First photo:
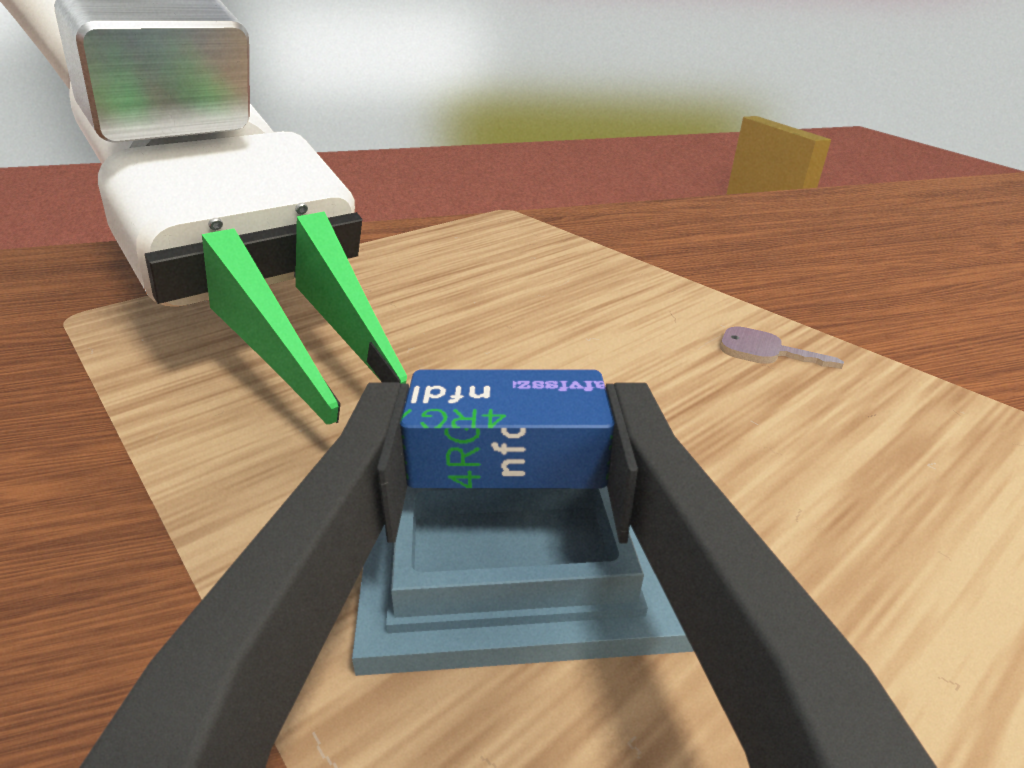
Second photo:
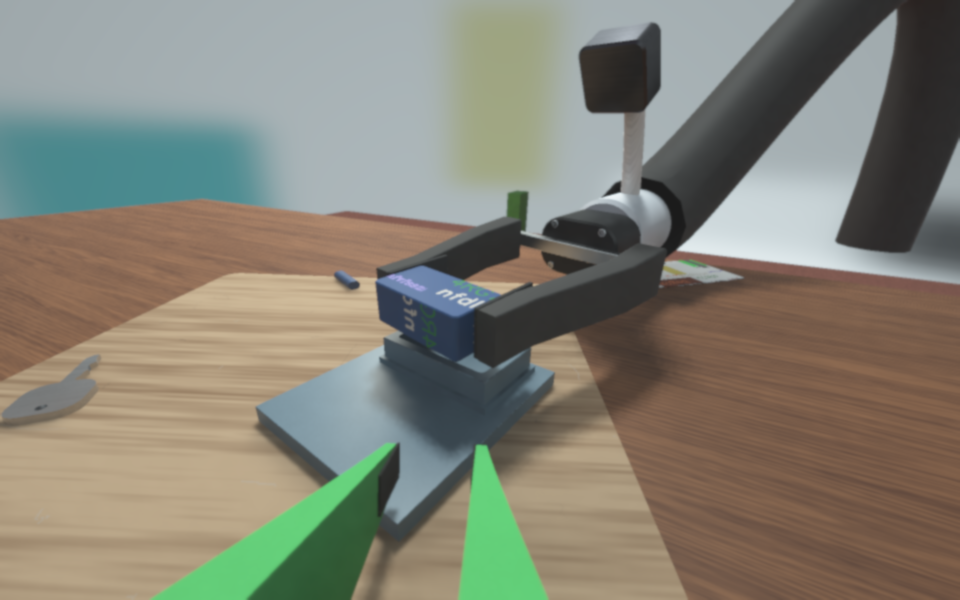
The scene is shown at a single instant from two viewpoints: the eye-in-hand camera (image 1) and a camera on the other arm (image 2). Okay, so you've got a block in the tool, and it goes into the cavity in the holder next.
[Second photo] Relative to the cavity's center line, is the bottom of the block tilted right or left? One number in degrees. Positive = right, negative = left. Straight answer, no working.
1

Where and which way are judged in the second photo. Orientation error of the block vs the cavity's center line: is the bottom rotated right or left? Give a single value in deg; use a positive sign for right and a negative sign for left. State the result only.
1

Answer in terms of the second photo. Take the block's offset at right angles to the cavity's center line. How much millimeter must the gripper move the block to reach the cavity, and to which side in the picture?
8.7 mm to the right

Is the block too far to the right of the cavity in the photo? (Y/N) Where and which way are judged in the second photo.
N

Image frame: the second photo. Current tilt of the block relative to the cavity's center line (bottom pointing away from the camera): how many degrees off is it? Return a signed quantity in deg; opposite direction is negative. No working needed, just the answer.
3

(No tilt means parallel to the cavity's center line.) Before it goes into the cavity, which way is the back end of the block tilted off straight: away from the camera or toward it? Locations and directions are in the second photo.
The back end is tilted 3° toward the camera.

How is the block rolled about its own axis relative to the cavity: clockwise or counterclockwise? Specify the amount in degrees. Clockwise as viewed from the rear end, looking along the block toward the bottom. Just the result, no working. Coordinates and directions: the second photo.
clockwise, 6°

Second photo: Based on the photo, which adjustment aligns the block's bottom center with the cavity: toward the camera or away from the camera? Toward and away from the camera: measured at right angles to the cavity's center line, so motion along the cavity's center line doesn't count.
away
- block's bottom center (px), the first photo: (507, 456)
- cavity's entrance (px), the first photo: (511, 524)
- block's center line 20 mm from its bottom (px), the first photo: (507, 395)
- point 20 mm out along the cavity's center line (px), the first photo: (513, 468)
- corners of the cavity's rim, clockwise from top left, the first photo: (414, 491), (596, 482), (621, 560), (411, 573)
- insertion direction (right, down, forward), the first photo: [-0.02, 0.83, 0.55]
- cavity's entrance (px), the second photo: (456, 341)
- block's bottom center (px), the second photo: (437, 328)
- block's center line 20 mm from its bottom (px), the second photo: (436, 287)
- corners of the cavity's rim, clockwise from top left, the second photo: (396, 336), (436, 317), (518, 347), (482, 373)
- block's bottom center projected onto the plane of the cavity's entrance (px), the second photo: (438, 352)
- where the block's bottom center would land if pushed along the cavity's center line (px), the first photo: (506, 490)

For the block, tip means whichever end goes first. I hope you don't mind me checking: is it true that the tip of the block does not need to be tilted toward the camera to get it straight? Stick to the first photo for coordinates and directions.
Yes

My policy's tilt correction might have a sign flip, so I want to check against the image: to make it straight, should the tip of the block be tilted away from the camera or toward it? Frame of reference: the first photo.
The tip should be tilted away from the camera.

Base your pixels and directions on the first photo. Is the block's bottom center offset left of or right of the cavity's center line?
left

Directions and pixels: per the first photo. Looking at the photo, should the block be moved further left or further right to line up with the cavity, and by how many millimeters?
Further right, 1.9 mm
